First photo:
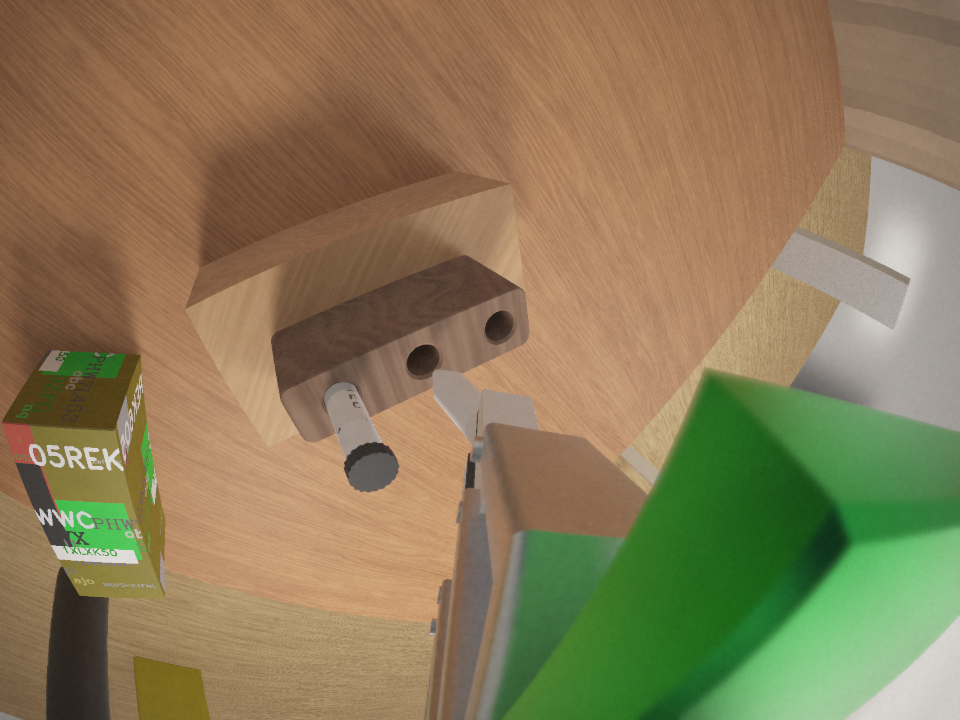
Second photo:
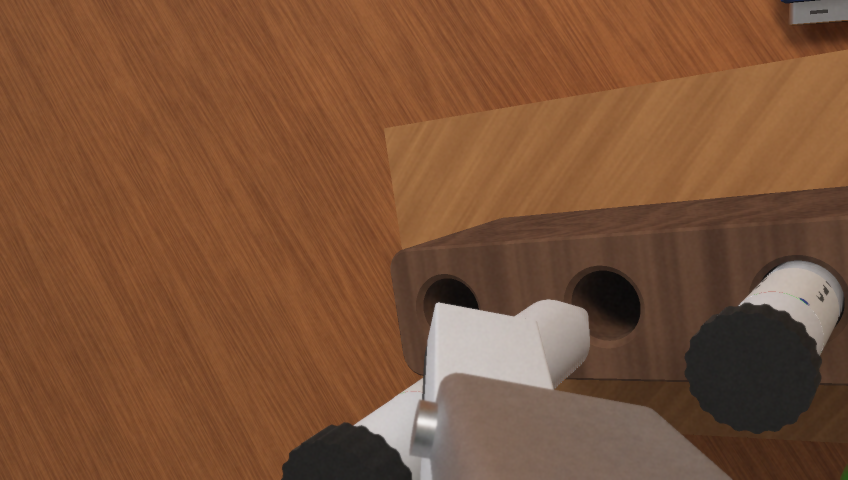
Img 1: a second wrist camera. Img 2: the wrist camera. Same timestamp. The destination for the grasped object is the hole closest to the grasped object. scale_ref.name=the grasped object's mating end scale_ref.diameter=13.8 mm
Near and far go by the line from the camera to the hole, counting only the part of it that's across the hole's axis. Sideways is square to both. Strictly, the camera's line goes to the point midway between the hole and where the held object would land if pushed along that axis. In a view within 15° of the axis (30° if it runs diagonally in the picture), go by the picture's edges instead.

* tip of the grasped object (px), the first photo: (436, 373)
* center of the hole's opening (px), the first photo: (424, 361)
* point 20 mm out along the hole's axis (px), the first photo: (445, 387)
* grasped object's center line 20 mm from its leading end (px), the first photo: (459, 398)
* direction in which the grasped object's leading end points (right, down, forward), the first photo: [-0.48, -0.42, 0.77]
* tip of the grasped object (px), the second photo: (579, 315)
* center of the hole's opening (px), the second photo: (603, 307)
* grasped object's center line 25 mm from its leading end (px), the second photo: (523, 360)
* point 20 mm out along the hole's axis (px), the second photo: (564, 332)
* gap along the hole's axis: 10 mm
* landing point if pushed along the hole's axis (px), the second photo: (597, 304)
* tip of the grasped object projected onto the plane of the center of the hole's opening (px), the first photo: (427, 361)
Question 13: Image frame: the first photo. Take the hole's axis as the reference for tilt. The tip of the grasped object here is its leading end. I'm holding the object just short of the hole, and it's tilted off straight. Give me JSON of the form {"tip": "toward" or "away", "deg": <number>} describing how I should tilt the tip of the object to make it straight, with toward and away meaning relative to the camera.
{"tip": "toward", "deg": 3.0}
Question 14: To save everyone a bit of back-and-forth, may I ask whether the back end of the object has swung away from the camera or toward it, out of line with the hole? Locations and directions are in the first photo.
Toward
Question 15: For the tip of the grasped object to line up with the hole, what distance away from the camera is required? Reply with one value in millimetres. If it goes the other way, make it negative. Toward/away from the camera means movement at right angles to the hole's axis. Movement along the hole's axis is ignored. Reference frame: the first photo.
-1
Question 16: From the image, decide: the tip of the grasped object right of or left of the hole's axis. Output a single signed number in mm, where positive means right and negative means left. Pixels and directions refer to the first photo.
1
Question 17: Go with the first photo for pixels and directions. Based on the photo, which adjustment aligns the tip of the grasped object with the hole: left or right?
left
